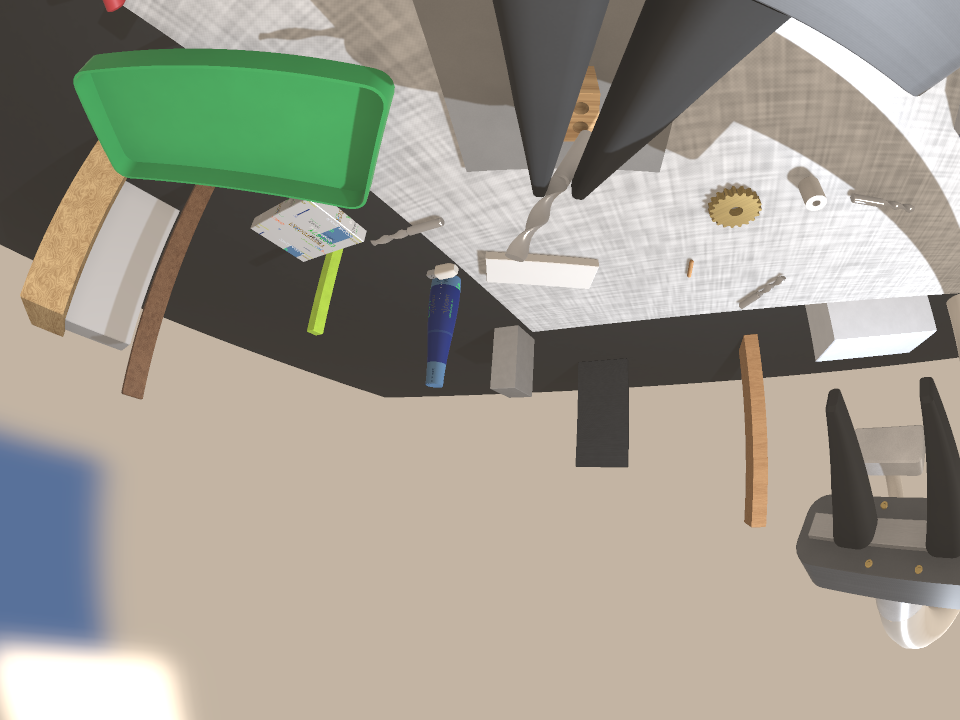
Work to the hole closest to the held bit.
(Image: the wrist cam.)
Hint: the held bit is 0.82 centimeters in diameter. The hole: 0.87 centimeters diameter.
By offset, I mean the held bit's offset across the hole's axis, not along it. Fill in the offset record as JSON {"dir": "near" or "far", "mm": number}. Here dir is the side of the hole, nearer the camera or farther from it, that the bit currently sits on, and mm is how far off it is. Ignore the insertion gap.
{"dir": "far", "mm": 1}
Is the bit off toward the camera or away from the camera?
away from the camera
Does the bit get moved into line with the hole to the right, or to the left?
left
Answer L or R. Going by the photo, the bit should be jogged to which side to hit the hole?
L
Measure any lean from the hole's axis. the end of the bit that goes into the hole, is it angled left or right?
right
